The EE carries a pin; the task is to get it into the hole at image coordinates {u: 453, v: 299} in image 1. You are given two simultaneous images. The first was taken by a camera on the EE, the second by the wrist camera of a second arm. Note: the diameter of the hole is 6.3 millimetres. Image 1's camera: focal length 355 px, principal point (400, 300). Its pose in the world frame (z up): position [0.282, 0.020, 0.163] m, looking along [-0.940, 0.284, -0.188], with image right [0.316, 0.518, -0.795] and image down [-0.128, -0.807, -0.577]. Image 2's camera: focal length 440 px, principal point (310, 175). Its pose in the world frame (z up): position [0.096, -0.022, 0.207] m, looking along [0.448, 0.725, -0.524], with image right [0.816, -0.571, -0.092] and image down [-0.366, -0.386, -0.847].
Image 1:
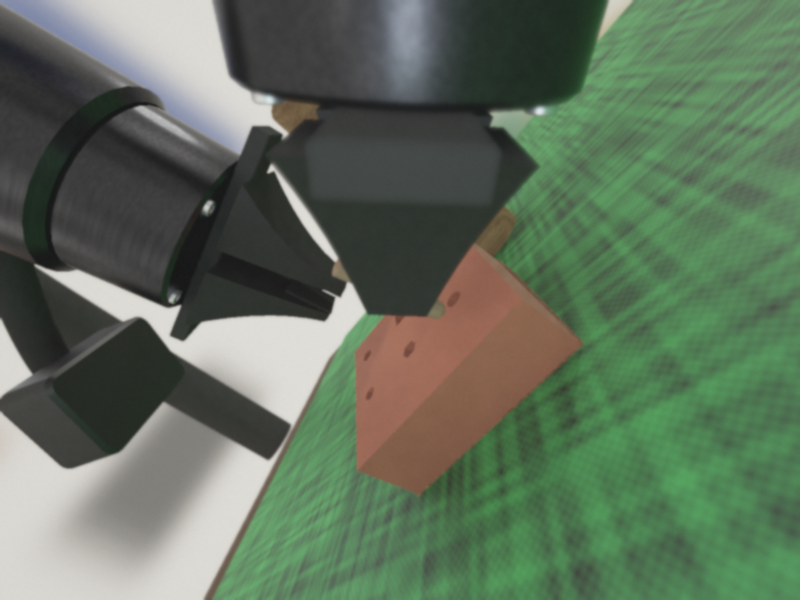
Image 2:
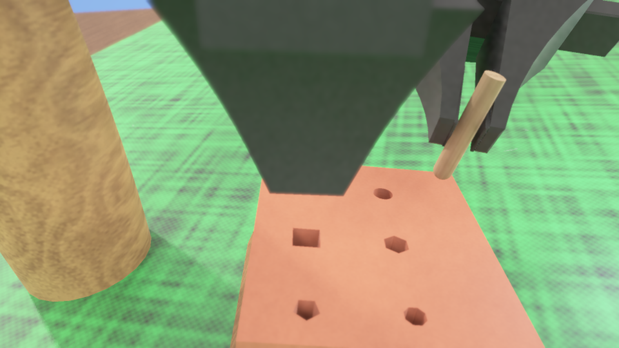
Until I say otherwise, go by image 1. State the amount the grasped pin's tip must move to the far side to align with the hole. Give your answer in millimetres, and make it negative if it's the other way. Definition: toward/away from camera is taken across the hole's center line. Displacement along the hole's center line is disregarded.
14.8

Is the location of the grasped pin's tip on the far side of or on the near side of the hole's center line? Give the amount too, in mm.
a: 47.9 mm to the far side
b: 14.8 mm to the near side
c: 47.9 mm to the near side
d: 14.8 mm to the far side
b

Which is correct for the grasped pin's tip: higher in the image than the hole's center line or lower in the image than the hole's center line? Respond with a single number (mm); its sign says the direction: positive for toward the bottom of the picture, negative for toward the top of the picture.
5.3

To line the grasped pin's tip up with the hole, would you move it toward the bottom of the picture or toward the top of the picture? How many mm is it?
Up, 5.3 mm

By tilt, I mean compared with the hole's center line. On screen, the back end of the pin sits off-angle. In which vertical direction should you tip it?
Up

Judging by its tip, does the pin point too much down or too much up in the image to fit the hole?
up

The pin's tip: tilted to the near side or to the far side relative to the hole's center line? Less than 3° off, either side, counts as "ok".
Far side

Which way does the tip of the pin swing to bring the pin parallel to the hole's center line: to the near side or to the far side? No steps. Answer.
Near side
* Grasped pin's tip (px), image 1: (442, 312)
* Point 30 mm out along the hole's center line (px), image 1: (382, 250)
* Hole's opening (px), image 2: (382, 193)
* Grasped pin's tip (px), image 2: (439, 177)
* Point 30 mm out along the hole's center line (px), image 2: (402, 105)
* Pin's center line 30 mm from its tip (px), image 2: (486, 90)
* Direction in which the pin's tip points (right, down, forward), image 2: [-0.26, 0.77, 0.58]
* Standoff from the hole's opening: 8.5 mm
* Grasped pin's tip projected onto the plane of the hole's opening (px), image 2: (432, 200)
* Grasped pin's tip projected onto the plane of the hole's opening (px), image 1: (463, 326)
